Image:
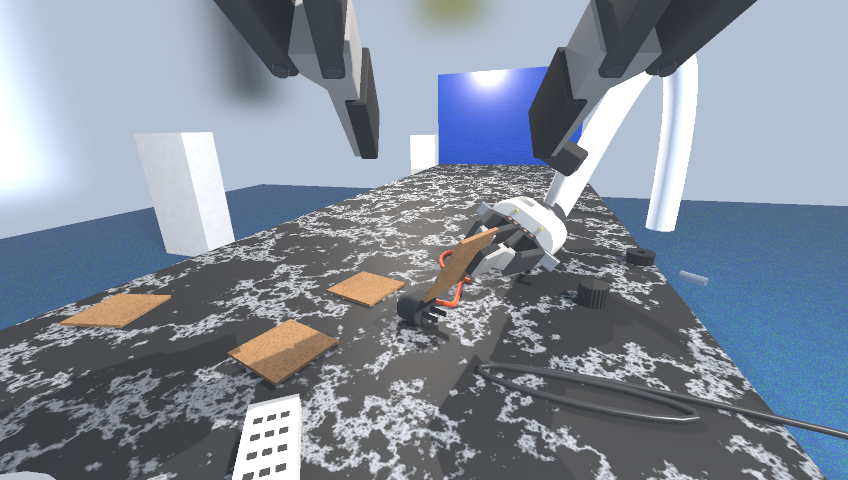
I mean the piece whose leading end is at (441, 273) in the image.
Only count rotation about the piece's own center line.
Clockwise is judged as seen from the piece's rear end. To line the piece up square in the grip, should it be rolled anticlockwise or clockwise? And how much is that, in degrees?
Anticlockwise, 2°
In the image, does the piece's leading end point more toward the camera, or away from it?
Toward
